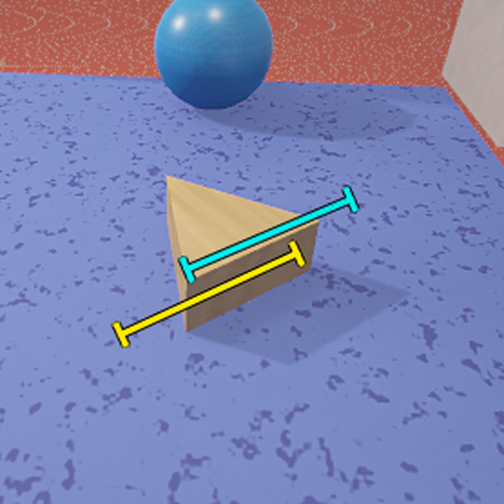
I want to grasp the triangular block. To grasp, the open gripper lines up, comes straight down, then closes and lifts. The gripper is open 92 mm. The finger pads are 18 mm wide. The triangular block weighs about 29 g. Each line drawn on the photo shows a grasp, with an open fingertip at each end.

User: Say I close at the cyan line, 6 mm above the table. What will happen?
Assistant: A finger hits the triangular block on the way in.
